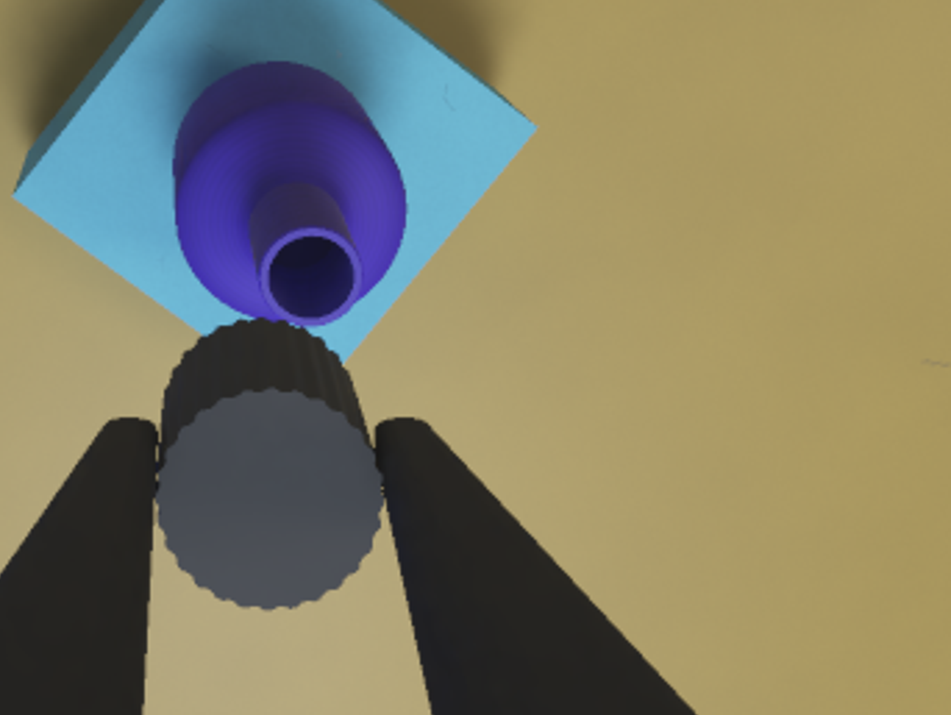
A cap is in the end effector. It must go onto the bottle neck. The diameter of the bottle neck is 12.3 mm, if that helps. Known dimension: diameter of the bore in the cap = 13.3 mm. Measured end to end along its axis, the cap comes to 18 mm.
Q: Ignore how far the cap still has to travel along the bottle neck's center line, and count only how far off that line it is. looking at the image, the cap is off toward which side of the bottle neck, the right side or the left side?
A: the left side
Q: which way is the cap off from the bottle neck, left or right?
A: left
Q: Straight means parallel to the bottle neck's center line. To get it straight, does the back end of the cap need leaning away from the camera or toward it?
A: Away from the camera
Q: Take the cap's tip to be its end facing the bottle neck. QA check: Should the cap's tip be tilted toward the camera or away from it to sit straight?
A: The tip should be tilted 5° toward the camera.
